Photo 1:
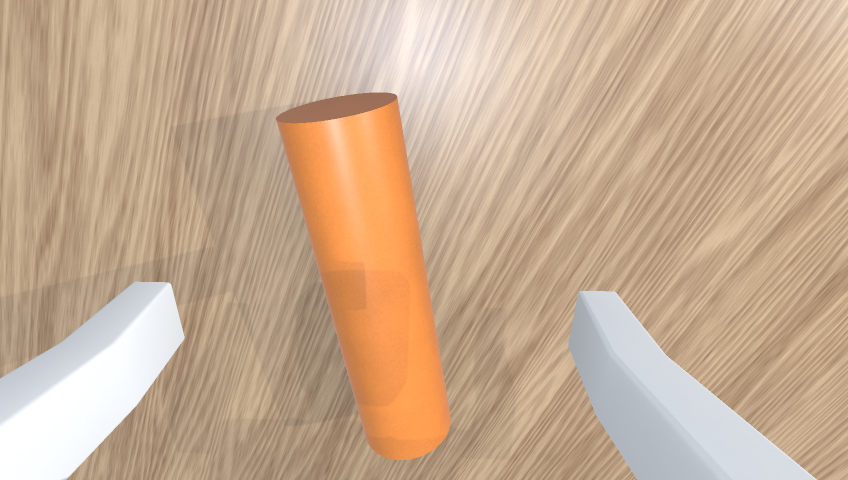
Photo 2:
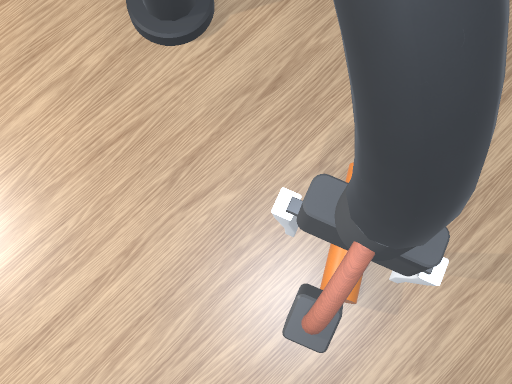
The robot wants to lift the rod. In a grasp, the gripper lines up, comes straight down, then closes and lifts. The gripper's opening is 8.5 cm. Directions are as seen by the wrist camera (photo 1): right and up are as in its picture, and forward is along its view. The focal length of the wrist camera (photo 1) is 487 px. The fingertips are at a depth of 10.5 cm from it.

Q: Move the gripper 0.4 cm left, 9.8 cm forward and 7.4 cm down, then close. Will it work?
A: No.
